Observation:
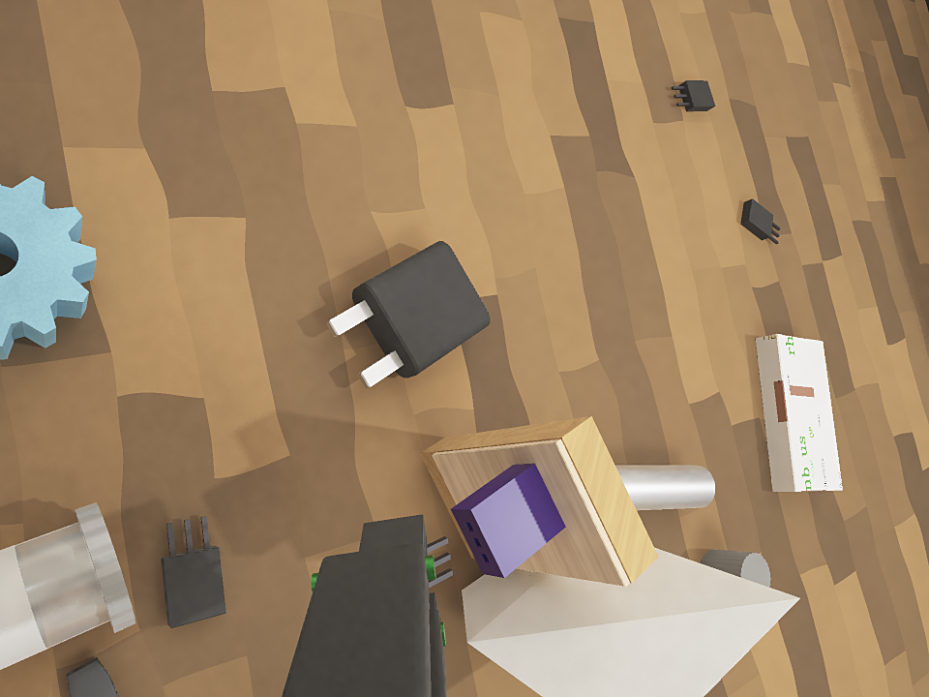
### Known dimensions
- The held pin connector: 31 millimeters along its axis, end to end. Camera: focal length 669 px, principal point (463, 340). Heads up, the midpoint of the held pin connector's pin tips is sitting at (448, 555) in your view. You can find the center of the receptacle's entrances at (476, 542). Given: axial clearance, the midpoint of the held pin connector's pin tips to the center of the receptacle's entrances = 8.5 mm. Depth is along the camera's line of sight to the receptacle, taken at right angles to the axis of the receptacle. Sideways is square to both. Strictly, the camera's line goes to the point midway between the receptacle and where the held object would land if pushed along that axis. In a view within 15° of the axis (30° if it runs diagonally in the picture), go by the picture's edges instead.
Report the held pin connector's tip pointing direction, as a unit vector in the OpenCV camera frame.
[0.81, -0.24, 0.54]
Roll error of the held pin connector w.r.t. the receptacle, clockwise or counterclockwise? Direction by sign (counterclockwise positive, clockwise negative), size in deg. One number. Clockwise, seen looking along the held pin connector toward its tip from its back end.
-19
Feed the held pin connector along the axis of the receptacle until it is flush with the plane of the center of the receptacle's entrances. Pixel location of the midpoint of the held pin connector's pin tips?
(471, 538)
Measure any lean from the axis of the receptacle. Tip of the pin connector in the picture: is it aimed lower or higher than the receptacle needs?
lower
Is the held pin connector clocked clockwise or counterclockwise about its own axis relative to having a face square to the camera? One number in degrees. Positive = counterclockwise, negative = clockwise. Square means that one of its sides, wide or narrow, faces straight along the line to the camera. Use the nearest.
-35
